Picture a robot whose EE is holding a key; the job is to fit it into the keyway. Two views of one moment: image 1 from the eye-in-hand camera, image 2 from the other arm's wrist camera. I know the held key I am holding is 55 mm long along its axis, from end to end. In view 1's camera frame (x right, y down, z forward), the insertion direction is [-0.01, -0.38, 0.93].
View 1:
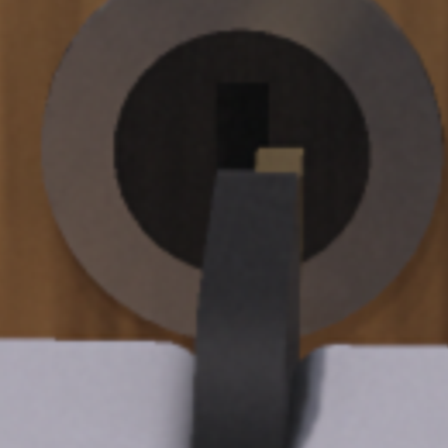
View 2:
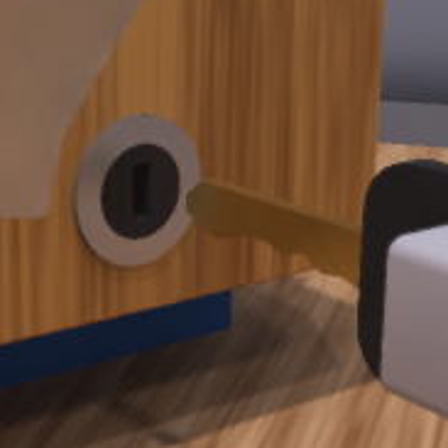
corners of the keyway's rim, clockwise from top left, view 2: (133, 165), (149, 162), (149, 217), (132, 220)
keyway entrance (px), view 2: (141, 191)
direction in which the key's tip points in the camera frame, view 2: [-0.54, -0.20, 0.82]
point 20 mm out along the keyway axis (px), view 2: (240, 227)
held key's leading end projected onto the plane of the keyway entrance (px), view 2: (154, 188)
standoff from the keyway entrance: 8.0 mm
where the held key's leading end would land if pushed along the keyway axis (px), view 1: (286, 152)
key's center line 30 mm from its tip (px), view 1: (260, 419)
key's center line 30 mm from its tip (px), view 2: (366, 262)
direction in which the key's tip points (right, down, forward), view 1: [-0.01, -0.38, 0.93]
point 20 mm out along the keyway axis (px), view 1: (225, 282)

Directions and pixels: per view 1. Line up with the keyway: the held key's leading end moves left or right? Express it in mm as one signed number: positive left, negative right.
2.2

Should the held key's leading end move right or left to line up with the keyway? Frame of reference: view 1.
left
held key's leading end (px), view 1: (281, 200)

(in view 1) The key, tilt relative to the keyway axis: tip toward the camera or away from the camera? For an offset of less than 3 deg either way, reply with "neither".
neither
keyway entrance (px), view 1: (241, 154)
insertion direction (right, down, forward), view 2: [-0.54, -0.20, 0.82]
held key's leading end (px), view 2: (192, 201)
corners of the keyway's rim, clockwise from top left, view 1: (215, 81), (268, 82), (268, 226), (215, 225)

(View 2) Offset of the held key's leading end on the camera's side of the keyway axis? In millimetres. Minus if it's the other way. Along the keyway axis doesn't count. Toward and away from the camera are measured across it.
-2.0
